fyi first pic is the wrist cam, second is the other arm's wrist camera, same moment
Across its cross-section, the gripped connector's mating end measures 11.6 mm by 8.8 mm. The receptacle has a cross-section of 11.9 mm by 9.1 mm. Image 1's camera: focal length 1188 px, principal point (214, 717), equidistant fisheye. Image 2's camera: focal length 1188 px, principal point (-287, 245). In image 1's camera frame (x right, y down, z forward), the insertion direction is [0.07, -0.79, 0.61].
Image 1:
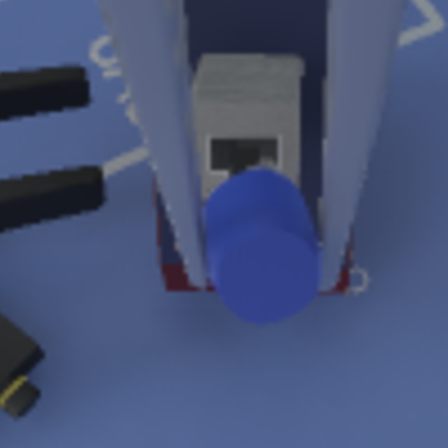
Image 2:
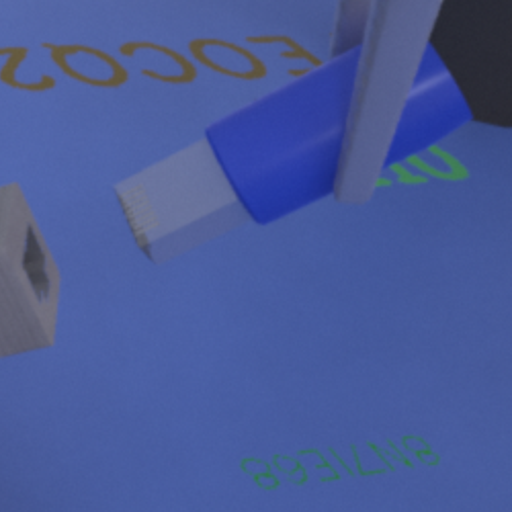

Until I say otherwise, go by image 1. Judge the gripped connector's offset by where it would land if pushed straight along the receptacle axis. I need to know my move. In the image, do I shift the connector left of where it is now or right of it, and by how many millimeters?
Left of it, 2 mm
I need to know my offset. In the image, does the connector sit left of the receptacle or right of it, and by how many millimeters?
Right of it, 2 mm
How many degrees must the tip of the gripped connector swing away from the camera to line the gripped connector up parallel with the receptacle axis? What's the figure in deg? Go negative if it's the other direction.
-11
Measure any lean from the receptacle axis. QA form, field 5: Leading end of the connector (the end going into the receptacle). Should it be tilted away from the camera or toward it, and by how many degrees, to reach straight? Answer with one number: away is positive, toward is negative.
-11°
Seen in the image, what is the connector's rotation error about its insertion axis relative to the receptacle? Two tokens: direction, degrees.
anticlockwise 28
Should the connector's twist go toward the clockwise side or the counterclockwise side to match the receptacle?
clockwise
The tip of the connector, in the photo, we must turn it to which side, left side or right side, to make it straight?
right
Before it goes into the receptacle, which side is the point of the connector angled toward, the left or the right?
It's angled toward the left.
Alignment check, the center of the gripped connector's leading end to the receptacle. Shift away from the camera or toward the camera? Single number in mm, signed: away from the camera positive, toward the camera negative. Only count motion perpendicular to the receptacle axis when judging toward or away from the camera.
1
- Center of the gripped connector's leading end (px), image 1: (248, 187)
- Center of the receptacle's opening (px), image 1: (243, 153)
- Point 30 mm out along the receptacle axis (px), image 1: (233, 230)
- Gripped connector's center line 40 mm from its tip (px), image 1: (266, 268)
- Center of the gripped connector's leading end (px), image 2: (134, 225)
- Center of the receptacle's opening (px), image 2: (34, 262)
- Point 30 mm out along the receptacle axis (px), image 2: (238, 207)
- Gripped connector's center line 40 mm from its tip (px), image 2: (413, 86)
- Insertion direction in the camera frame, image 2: [-0.83, 0.27, 0.49]
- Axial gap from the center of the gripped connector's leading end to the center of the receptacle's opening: 15 mm
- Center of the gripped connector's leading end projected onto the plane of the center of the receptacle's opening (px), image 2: (33, 253)
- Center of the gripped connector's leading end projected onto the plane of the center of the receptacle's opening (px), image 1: (253, 150)
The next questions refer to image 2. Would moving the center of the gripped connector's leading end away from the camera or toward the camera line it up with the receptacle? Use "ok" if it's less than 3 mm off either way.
ok
